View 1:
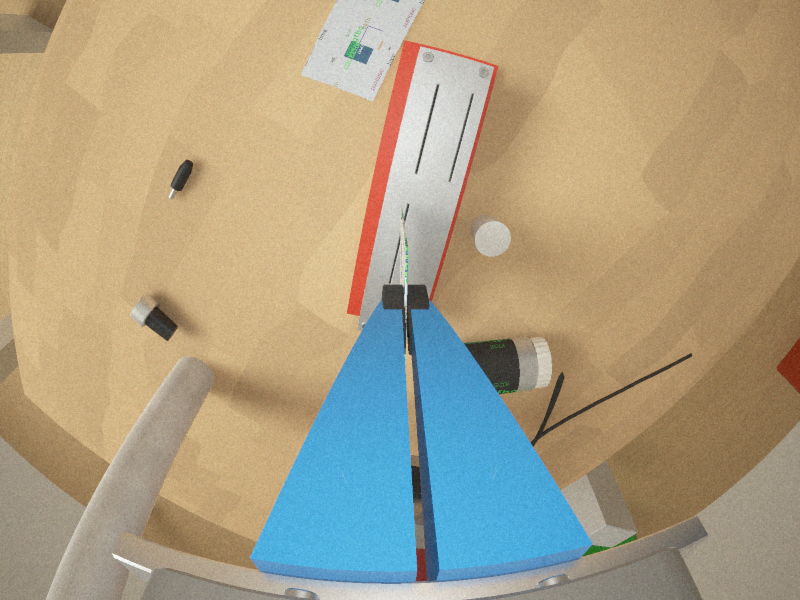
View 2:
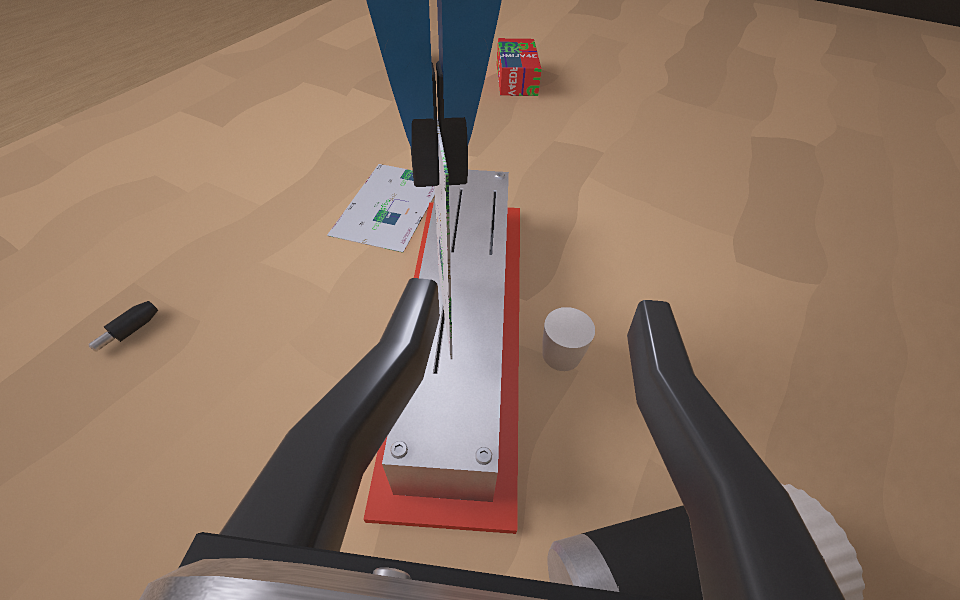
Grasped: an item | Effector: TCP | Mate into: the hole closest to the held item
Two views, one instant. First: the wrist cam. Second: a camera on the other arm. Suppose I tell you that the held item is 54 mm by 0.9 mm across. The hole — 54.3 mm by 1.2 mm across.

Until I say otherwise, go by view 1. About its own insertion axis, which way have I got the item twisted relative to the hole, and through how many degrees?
Counterclockwise, through 12 degrees.

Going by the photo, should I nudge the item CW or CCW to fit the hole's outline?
Nudge it 12° CW.

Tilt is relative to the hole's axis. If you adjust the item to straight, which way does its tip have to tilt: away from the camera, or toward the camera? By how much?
Toward the camera, 4 degrees

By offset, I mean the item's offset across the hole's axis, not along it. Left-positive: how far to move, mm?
1.3 mm
